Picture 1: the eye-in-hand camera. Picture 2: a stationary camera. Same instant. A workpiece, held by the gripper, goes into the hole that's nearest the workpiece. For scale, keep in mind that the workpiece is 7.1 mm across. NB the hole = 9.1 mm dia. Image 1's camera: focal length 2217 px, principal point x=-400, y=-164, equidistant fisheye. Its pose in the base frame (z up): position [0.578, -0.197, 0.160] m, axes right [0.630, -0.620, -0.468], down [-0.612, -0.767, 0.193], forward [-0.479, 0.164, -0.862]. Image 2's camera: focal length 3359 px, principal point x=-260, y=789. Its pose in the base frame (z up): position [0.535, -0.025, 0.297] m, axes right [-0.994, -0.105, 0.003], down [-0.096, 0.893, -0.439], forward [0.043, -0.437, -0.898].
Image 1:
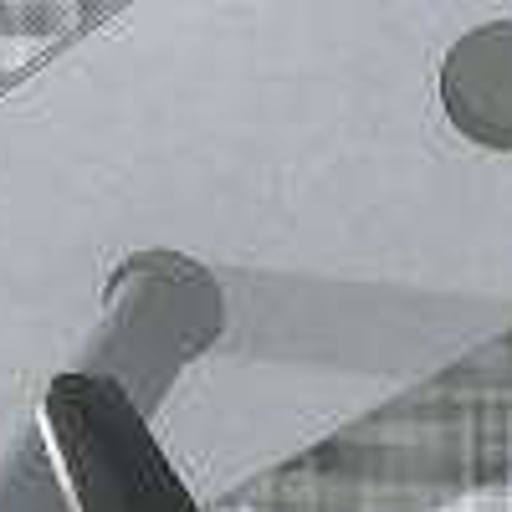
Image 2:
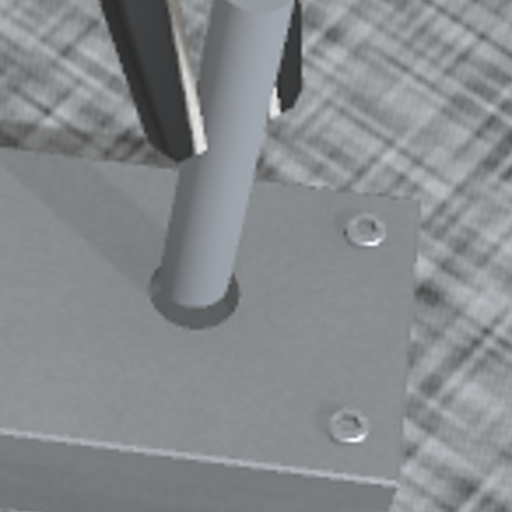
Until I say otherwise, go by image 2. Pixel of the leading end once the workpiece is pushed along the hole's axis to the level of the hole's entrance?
x=190, y=293

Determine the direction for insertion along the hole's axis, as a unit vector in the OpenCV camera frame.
[0.00, 0.44, 0.90]

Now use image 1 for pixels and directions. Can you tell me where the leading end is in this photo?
x=156, y=316

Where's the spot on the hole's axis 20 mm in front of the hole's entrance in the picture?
x=86, y=425

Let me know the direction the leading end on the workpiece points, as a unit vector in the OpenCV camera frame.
[0.47, -0.19, 0.86]

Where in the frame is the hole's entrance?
x=163, y=307

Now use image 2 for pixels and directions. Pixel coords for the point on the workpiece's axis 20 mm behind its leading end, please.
x=220, y=156

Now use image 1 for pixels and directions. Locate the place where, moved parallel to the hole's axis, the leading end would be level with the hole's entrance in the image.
x=165, y=302

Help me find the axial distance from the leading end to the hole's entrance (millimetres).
2.6 mm

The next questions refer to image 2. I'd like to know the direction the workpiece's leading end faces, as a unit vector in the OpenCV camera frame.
[0.00, 0.44, 0.90]

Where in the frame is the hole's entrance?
x=194, y=291

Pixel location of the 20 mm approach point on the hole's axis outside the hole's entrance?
x=220, y=171

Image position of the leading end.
x=193, y=278

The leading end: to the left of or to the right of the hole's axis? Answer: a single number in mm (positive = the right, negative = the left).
-0.3

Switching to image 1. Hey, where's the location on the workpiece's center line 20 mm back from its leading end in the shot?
x=76, y=437

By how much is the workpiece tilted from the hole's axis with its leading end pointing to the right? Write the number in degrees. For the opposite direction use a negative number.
0
